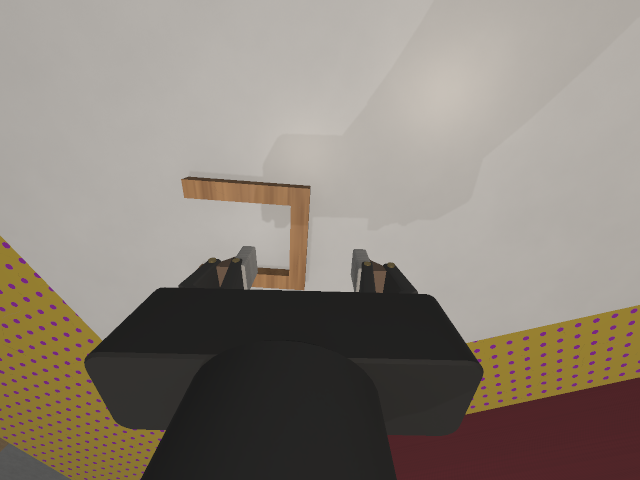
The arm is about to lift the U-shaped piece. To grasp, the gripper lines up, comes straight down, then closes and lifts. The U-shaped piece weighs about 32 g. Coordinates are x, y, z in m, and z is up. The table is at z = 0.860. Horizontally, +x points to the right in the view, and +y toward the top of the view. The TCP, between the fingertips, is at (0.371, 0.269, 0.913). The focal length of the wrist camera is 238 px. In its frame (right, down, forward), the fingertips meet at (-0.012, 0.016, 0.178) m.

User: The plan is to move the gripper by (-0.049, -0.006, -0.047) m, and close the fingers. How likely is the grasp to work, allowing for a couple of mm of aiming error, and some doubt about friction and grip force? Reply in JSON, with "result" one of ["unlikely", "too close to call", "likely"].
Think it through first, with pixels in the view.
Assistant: Open fingertips: (218, 240) and (293, 242)
Their height above the table: 0.006 m
Way in: a finger hits the U-shaped piece at (301, 234).
Answer: {"result": "unlikely"}
